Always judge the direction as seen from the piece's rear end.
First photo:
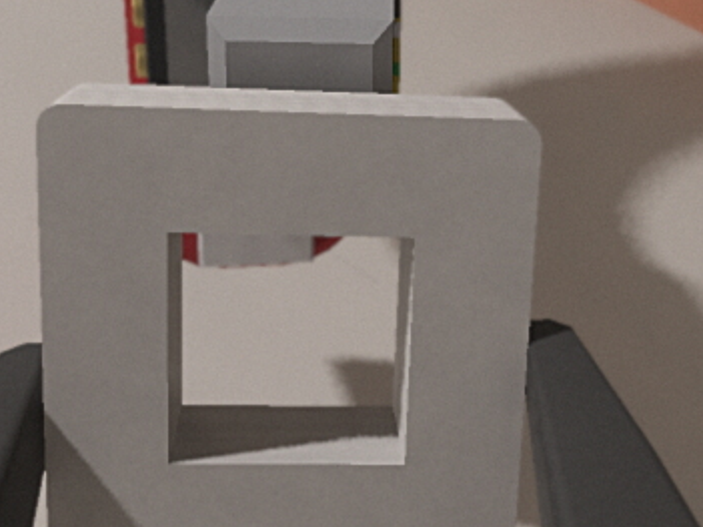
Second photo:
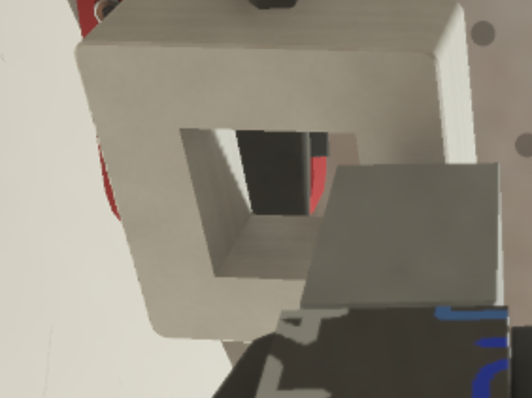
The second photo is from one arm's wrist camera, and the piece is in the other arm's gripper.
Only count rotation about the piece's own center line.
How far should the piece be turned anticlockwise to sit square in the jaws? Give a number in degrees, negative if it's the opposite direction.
5
